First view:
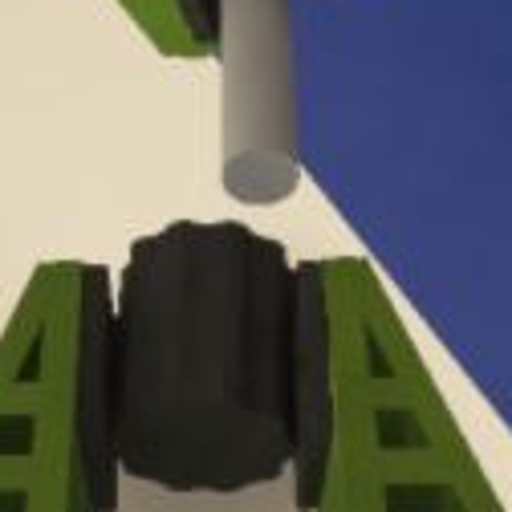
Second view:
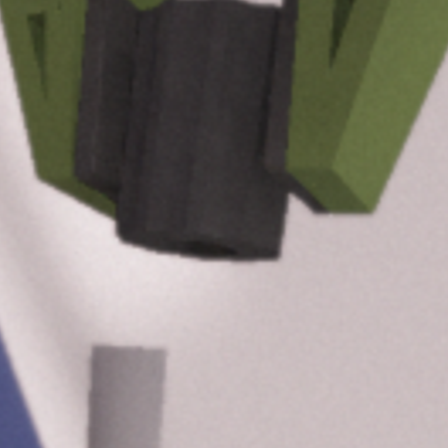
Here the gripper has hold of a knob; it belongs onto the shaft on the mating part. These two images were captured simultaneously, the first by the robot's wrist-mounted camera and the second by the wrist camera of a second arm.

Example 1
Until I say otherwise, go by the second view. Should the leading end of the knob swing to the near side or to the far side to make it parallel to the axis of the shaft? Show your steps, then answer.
If it were straight, the knob would be seen about 95° from end-on
It's seen about 98° from end-on
Its tail end leans 98 - 95 = 3° to the far side, so its leading end points to the near side
Answer: far side

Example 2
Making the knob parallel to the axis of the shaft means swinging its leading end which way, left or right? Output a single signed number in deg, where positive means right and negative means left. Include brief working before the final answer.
Leading end at (197,247)
20 mm back along its center line: (226,35)
If it were straight, that would be at (214,31)
The difference has a component of 12.7 px right
At about 10.0 px/mm, that's 12.7 / 10.0 = 1.3 mm
Its tail end leans asin(1.3 / 20) = 4° that way, so its leading end points left
Answer: 4

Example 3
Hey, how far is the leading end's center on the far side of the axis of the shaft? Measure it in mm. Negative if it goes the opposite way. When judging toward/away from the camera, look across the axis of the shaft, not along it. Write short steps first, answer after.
The second view: leading end at (197,247), shaft at (129,346)
The first view: leading end at (209,275), shaft at (260,177)
Let g be the gap along the axis, d the offset away from the second view's camera, and s the offset to the right in the second view
s ≈ 6.5 mm
In the second view it looks 10.3 mm out along the axis: 1.0 g = 10.3
In the first view it looks 9.7 mm out along the axis: 0.69 g + 0.68 d + 0.26 s = 9.7
Solving: g = 10.3 mm, d = 1.3 mm
Answer: 1.3
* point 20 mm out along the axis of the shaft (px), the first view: (265,324)
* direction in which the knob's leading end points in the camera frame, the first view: [0.03, -0.85, 0.52]
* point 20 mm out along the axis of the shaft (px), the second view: (141,140)
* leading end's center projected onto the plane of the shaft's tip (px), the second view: (189,349)
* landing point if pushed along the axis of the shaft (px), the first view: (209,204)

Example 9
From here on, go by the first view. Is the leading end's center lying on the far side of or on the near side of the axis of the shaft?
far side

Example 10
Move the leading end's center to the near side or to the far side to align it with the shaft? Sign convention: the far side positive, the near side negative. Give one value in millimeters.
-3.7
